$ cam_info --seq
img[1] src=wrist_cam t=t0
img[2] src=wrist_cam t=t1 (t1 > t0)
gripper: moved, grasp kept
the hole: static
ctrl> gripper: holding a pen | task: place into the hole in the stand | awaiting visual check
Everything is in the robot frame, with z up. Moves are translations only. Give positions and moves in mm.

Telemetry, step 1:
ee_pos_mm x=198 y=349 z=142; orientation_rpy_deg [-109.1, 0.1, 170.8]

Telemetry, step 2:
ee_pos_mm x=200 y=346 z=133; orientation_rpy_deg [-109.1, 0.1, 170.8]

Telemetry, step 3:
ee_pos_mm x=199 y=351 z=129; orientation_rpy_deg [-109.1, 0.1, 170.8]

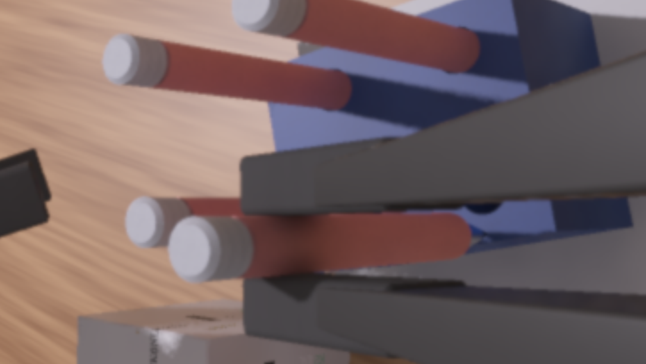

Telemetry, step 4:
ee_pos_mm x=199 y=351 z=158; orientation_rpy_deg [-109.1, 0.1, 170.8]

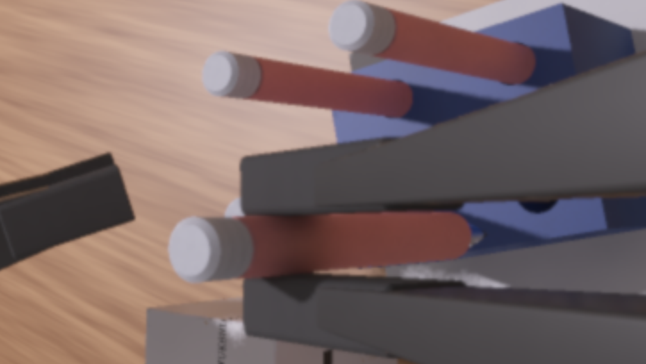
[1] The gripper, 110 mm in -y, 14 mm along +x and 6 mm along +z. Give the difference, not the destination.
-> x=14 y=-110 z=6

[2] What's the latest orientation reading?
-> [-109.1, 0.1, 170.8]

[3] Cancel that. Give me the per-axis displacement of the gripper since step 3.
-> x=0 y=0 z=29
